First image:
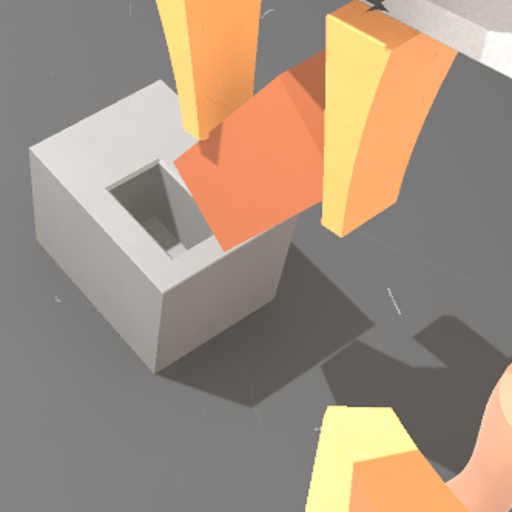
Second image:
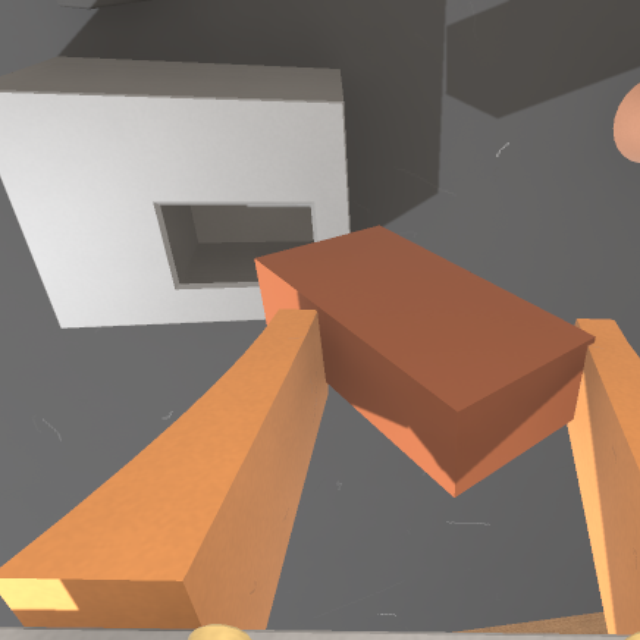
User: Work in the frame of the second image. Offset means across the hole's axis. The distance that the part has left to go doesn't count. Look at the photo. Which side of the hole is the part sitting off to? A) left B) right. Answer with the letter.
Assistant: B

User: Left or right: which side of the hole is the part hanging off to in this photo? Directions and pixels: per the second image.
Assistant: right

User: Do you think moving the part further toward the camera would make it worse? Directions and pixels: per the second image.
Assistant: Yes

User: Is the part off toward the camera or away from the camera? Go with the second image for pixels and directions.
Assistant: toward the camera

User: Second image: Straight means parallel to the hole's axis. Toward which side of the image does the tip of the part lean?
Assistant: Left
